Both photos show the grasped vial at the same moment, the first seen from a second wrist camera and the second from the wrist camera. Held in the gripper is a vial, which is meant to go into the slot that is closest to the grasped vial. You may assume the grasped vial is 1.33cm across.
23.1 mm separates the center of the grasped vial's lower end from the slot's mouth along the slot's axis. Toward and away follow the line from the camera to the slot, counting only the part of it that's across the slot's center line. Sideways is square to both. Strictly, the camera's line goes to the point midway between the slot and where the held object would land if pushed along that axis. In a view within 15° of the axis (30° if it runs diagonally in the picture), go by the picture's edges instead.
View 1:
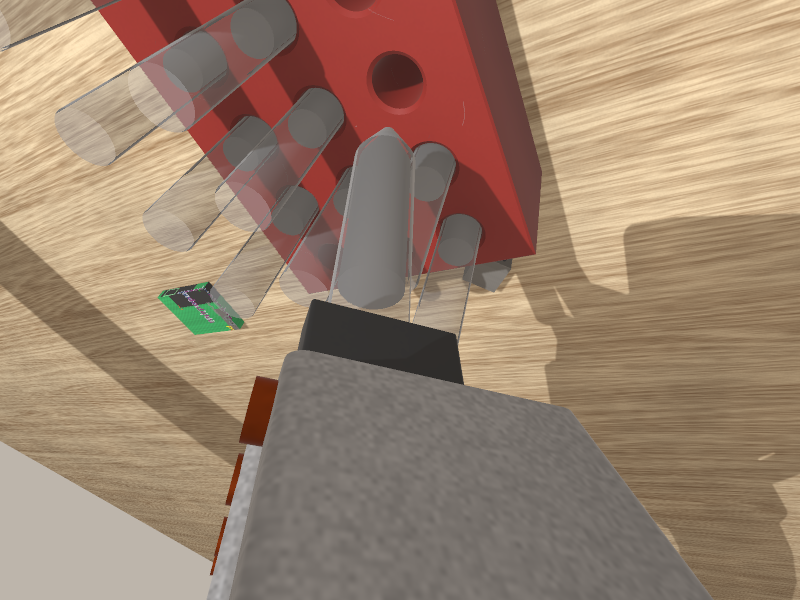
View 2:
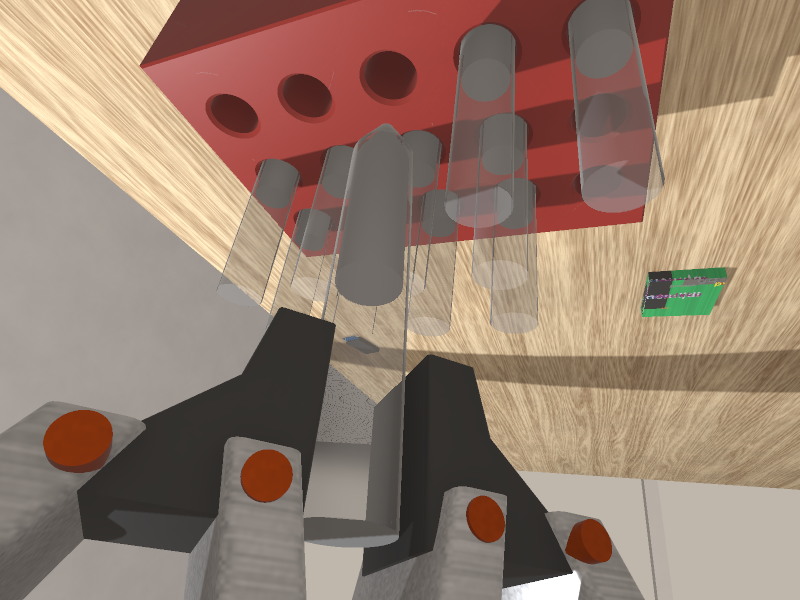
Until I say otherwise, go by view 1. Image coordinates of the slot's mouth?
(396, 84)
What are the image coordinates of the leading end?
(388, 133)
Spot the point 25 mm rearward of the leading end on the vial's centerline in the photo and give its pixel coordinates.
(380, 201)
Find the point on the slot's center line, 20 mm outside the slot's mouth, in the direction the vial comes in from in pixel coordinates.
(375, 117)
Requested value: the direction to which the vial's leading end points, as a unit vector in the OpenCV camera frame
[0.04, -0.77, 0.64]
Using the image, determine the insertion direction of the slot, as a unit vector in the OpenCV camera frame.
[0.24, -0.70, 0.67]
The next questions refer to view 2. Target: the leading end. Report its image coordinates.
(386, 129)
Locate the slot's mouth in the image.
(390, 79)
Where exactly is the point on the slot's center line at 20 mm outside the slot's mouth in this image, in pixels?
(379, 132)
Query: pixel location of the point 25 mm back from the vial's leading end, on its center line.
(378, 197)
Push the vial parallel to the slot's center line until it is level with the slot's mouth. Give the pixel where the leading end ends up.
(398, 67)
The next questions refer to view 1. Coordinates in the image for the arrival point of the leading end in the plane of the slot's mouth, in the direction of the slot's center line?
(410, 93)
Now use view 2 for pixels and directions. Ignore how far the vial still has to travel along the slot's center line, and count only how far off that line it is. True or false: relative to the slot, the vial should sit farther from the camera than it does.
True
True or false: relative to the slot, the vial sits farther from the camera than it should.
False
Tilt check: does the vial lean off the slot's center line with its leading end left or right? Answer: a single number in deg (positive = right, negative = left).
-2
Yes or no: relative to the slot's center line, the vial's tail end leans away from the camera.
no
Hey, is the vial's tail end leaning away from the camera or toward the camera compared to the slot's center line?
toward
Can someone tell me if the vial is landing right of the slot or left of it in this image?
It's landing right of it.
